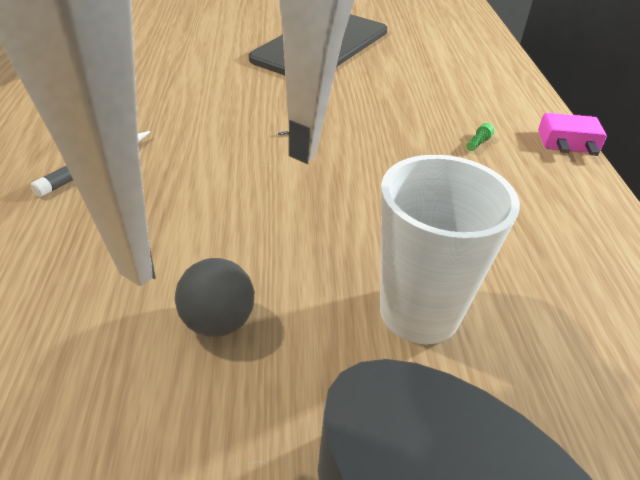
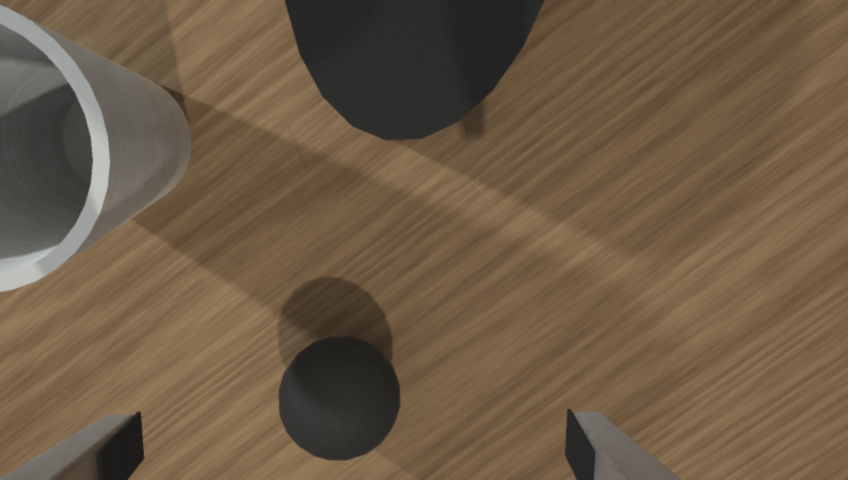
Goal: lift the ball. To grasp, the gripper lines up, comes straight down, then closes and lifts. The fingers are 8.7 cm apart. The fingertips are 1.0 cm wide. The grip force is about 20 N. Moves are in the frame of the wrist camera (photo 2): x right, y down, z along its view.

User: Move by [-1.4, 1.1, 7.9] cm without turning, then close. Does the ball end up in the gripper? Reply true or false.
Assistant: true

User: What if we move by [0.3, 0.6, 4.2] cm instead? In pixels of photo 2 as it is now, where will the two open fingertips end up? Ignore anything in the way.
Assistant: [219, 408] and [541, 407]
